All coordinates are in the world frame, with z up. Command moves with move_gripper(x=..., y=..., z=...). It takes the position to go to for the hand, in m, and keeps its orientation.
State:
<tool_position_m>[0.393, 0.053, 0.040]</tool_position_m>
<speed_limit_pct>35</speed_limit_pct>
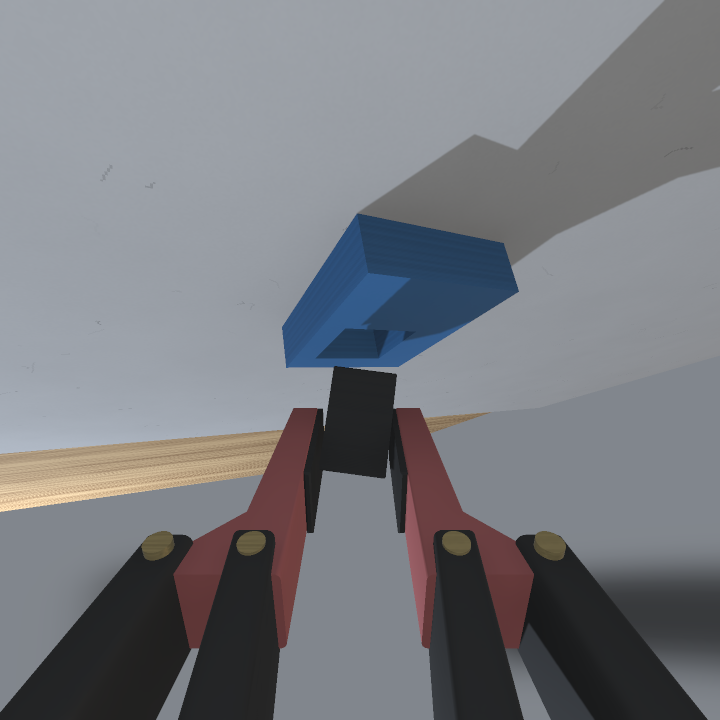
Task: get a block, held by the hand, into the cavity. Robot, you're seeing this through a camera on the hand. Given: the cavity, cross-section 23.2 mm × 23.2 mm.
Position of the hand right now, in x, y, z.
[0.393, 0.053, 0.040]
